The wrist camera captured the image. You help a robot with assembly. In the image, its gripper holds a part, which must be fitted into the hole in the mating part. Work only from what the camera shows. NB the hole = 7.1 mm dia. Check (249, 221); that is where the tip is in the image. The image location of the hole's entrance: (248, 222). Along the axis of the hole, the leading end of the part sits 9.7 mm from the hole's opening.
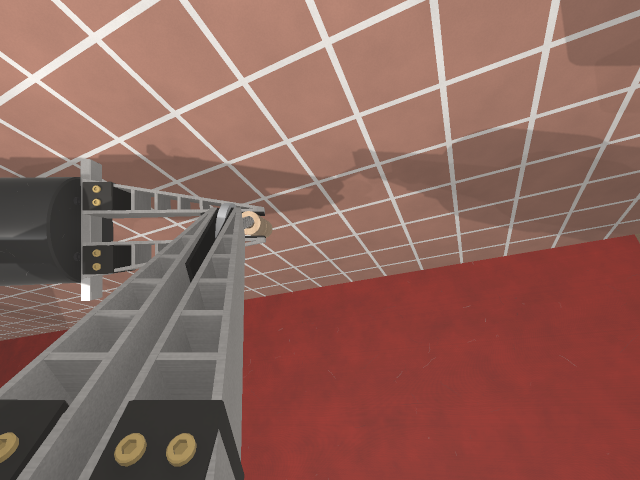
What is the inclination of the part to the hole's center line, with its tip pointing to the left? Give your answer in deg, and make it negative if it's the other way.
-1
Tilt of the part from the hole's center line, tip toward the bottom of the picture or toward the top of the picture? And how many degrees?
up, 11°
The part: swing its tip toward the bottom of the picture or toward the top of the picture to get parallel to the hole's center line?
down
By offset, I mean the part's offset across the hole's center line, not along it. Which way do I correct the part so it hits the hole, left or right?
left
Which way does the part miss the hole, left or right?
right
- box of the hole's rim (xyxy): [242, 217, 254, 228]
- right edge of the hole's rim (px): (254, 222)
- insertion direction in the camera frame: [0.01, 0.05, 1.00]
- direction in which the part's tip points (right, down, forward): [0.02, -0.14, 0.99]
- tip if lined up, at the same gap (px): (245, 221)
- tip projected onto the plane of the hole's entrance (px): (252, 222)
